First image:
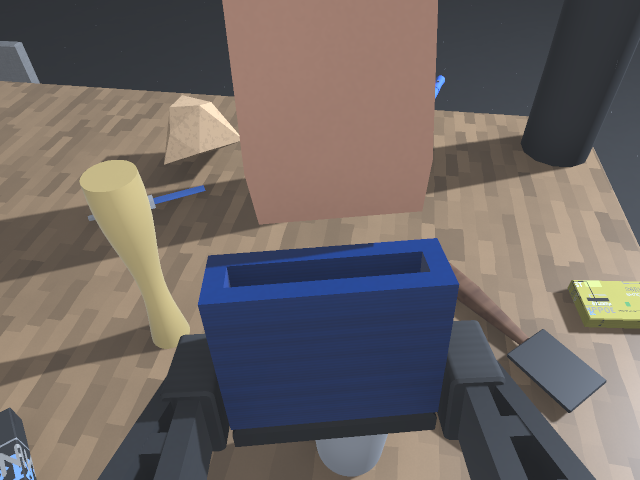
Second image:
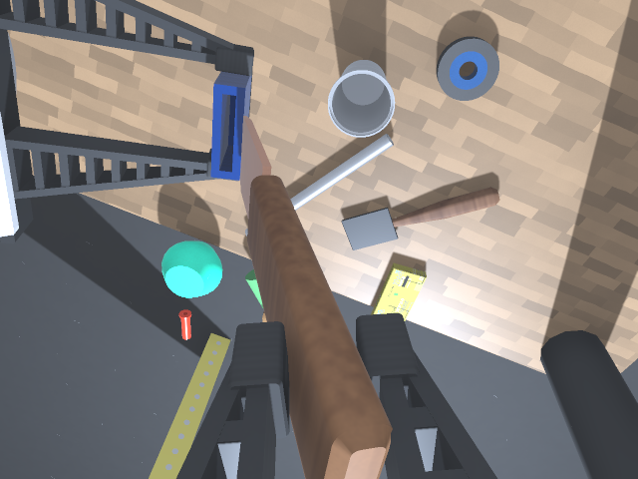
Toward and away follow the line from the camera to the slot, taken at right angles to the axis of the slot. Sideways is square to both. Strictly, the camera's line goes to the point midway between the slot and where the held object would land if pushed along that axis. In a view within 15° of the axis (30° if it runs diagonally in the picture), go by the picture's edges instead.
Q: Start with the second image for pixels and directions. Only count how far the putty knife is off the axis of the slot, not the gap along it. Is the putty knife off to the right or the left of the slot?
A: It's off to the right.

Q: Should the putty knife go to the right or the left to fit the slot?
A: It should go to the left.

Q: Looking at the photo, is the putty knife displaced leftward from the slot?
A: No

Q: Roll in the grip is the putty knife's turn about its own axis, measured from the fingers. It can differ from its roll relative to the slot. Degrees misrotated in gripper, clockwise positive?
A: +11°

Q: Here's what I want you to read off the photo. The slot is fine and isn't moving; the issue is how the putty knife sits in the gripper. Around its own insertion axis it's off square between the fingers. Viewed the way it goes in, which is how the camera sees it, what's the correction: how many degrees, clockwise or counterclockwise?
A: 11 degrees counterclockwise

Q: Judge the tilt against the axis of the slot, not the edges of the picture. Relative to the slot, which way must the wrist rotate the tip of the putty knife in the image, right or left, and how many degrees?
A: Right, 12 degrees

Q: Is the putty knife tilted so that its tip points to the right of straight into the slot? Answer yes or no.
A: no

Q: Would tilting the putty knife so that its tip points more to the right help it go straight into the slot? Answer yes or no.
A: yes

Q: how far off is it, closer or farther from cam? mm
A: farther, 1.4 mm

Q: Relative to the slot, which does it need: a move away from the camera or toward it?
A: toward

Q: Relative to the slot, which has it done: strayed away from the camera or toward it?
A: away
